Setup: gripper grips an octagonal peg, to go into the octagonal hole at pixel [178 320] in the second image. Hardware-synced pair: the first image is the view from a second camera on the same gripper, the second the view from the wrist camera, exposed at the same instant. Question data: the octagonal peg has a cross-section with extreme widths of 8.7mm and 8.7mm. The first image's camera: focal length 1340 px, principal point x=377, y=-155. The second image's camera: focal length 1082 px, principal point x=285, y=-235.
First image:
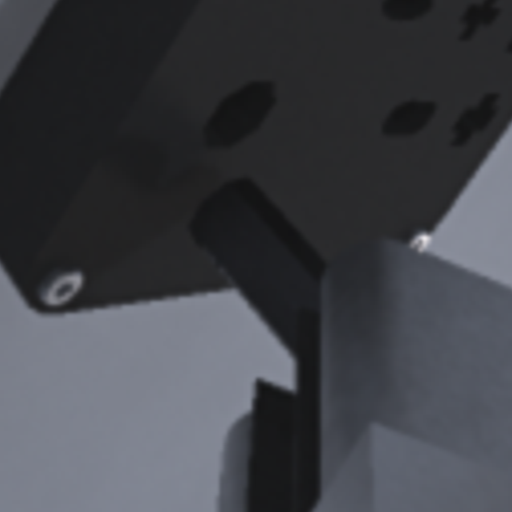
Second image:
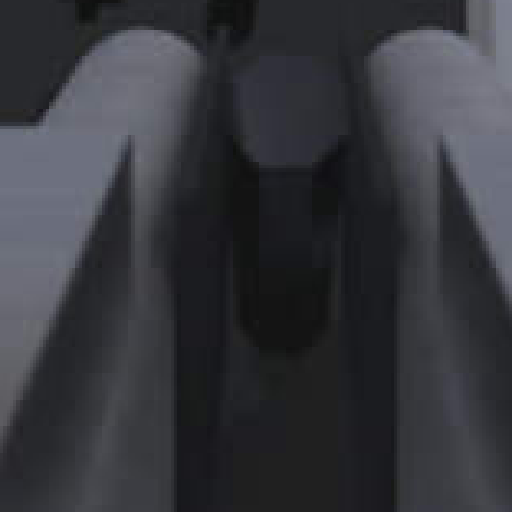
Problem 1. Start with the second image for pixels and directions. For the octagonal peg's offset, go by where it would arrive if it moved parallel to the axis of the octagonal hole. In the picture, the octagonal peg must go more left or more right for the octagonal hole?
More left
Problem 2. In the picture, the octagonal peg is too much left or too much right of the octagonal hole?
Too much right
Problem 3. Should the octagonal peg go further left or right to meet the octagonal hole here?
left
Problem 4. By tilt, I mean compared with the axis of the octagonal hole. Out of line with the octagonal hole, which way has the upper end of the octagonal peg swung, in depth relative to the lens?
Away from the lens
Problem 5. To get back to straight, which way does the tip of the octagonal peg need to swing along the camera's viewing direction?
Away from the camera
